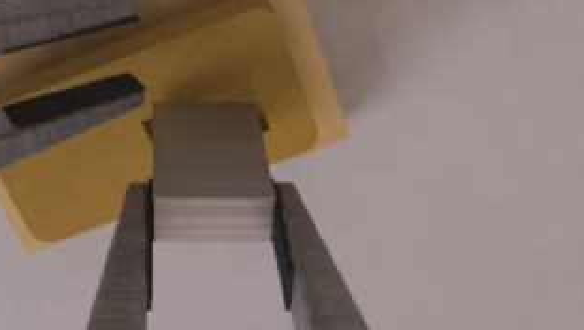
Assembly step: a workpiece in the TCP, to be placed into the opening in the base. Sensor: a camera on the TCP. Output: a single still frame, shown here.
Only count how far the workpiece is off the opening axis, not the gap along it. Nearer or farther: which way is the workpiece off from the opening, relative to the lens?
Nearer
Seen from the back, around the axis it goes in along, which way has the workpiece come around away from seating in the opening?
Clockwise
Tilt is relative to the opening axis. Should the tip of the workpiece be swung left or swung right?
It should be swung left.
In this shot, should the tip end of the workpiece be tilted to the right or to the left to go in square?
It should be tilted to the left.
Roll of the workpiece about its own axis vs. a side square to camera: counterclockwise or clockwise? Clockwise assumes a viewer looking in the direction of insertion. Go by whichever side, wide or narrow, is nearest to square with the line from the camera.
Clockwise
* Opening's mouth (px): [206, 125]
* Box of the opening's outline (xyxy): [141, 80, 270, 169]
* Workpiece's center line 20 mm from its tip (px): [208, 174]
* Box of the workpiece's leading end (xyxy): [153, 101, 255, 140]
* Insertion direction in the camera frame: [-0.05, -0.41, 0.91]
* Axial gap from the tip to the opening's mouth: 0.0017 m
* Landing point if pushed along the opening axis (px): [202, 117]
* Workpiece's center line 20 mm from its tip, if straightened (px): [214, 173]
